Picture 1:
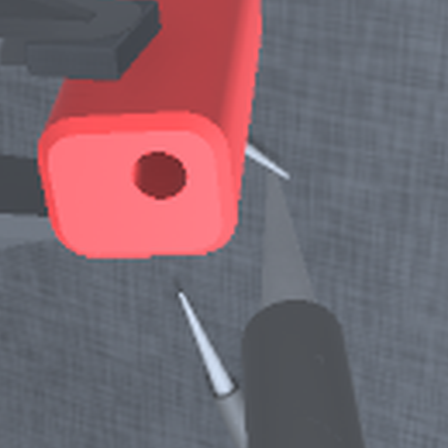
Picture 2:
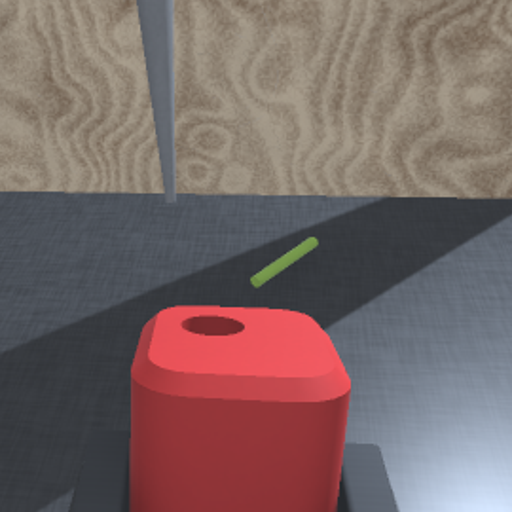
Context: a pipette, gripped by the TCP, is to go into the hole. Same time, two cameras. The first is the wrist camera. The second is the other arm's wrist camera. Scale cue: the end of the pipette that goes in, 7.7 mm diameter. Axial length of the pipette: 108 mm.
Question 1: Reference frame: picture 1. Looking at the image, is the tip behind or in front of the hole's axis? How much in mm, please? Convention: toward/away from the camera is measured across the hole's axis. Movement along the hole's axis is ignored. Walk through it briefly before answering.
Picture 1: tip at (272, 176), hole at (159, 175)
Picture 2: tip at (170, 202), hole at (212, 325)
Let g be the gap along the axis, d the offset away from picture 1's camera, and s the offset to the right in picture 1
s ≈ 17.1 mm
In picture 1 it looks -3.7 mm out along the axis: 0.52 g + 0.85 d - 0.07 s = -3.7
In picture 2 it looks 19.5 mm out along the axis: 0.95 g - 0.07 d + 0.31 s = 19.5
Solving: g = 14.1 mm, d = -11.6 mm
So: In front, 11.6 mm
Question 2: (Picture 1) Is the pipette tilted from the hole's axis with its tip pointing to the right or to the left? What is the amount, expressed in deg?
Left, 4°
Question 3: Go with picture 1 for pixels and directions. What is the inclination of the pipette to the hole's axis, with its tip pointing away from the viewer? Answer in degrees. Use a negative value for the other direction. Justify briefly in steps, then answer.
If it were straight, the pipette would be seen about 31° from end-on
It's seen about 24° from end-on
Its rear end leans 31 - 24 = 7° toward the viewer, so its tip points away from the viewer
So: 7
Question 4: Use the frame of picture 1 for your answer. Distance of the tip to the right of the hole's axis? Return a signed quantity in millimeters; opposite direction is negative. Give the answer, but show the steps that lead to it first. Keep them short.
Tip at (272, 176), hole at (159, 175)
Gap along the axis ≈ 14.2 mm
Pushed straight in, it lands at (277, 129)
Its miss has a component of 108.2 px to the right
Scale that way ≈ 6.35 px/mm
Offset = 108.2 / 6.35 = 17.0 mm
So: 17.0
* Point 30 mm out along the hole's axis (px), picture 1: (133, 284)
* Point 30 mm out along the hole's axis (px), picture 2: (223, 100)
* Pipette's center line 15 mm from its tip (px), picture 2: (163, 105)
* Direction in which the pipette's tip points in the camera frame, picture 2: [0.09, 0.97, 0.20]
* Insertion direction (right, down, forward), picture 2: [-0.01, 0.95, 0.32]
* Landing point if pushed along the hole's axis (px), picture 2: (168, 287)
